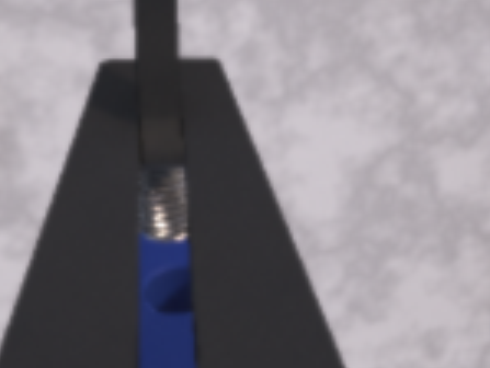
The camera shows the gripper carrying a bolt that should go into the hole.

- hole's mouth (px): (179, 287)
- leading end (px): (166, 224)
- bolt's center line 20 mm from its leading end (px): (160, 90)
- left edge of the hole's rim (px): (144, 291)
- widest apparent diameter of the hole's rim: 70 px
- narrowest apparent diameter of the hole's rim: 46 px
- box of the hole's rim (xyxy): [144, 264, 214, 311]
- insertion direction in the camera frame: [0.13, 0.91, 0.39]
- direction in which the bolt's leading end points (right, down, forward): [0.05, 0.90, 0.42]
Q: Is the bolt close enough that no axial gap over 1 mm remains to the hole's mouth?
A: no
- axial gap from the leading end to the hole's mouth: 9 mm
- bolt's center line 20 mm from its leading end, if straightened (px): (147, 88)
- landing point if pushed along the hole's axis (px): (174, 277)
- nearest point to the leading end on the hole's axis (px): (171, 233)
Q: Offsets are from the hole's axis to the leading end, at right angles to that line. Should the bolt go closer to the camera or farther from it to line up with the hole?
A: Closer
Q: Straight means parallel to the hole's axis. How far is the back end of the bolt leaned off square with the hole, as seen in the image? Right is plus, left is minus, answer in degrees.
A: 4°
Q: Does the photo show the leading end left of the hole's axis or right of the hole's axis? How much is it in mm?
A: 0 mm
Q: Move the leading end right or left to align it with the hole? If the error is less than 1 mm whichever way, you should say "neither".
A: neither
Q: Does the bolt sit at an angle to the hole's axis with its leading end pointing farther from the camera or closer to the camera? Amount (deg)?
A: 3 deg farther
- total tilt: 5 deg
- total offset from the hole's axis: 2 mm
